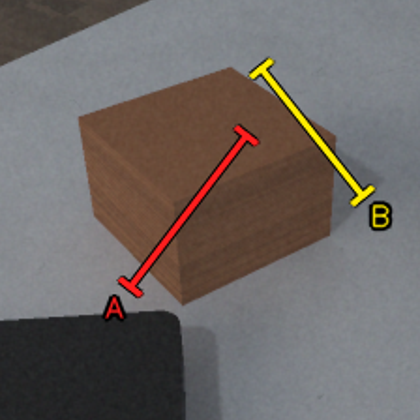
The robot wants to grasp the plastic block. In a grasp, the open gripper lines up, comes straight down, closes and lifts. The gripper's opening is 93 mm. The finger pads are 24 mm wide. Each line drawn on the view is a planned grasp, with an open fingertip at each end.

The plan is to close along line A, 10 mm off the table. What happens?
It's held firmly, and lifts cleanly.
